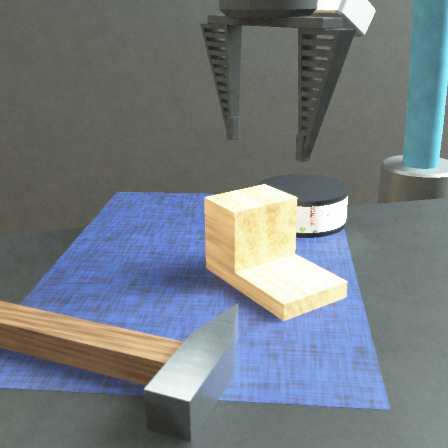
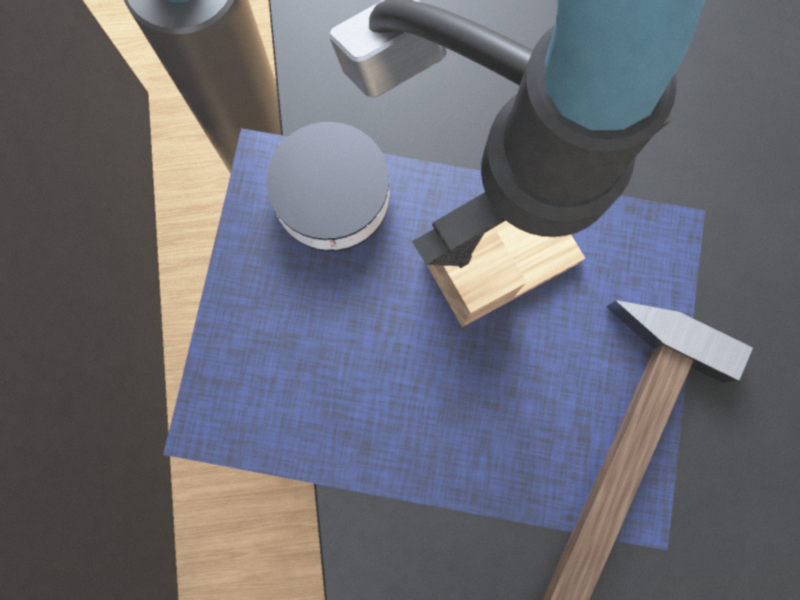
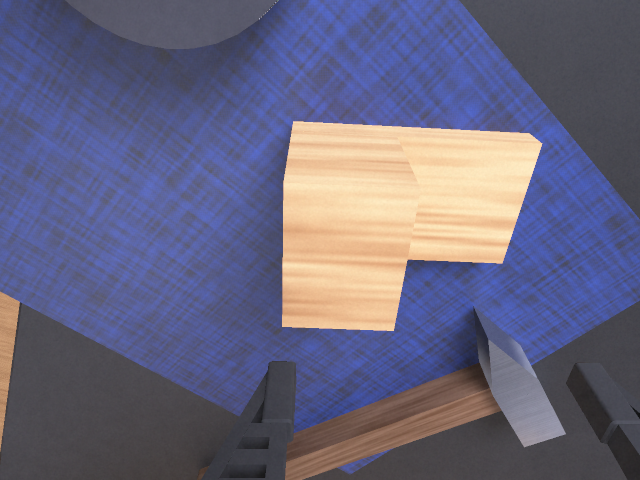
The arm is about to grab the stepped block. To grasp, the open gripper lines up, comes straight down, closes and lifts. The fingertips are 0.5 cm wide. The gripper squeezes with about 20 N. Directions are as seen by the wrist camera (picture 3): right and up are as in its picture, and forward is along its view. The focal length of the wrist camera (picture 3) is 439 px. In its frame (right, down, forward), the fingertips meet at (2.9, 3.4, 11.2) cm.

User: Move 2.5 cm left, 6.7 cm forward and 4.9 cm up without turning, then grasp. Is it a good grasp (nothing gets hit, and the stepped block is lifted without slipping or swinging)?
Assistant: Yes.

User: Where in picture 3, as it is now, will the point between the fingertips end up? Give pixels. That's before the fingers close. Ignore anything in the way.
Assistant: (329, 203)

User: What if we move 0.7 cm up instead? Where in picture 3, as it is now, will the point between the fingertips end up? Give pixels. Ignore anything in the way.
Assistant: (432, 344)

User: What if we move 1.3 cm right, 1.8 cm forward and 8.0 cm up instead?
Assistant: (460, 84)

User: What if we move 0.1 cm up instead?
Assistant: (432, 369)

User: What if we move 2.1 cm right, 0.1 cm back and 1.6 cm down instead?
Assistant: (517, 437)
